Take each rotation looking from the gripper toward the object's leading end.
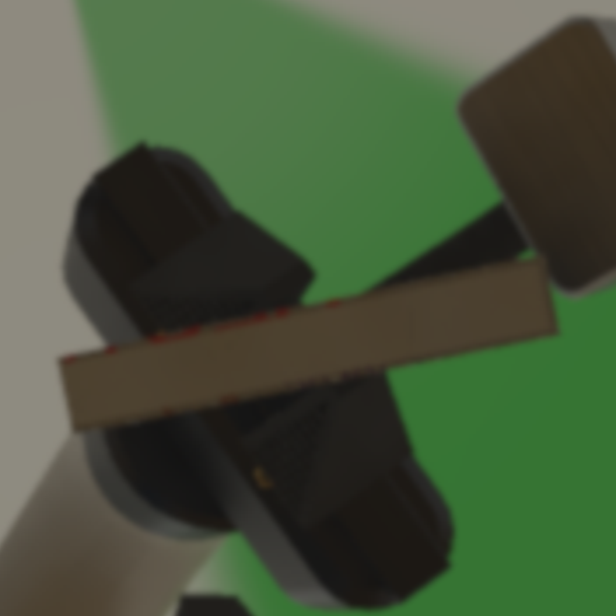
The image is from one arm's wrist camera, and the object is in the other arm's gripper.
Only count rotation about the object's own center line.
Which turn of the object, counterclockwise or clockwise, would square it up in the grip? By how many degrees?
clockwise, 24.0°
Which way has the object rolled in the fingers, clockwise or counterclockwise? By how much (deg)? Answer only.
counterclockwise, 24.0°
